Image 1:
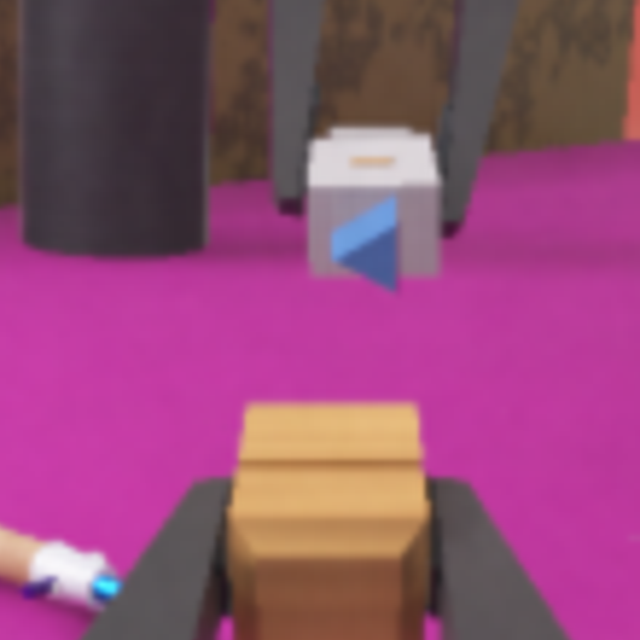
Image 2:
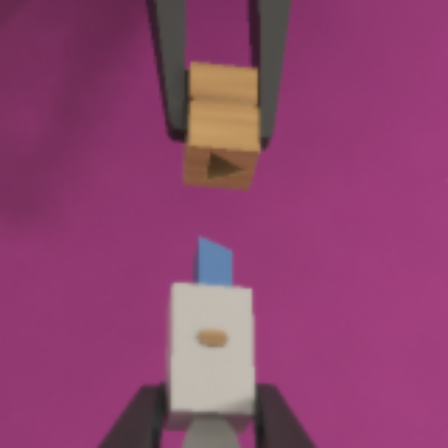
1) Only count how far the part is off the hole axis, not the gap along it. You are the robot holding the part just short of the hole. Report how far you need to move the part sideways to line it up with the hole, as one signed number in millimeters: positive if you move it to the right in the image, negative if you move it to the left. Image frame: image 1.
-4.2 mm
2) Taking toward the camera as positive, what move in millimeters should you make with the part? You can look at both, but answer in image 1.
-11.0 mm
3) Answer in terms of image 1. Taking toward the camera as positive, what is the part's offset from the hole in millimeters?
11.0 mm
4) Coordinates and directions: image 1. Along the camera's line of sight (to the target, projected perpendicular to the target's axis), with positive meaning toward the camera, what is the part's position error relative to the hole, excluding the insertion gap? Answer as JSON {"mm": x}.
{"mm": 11.0}
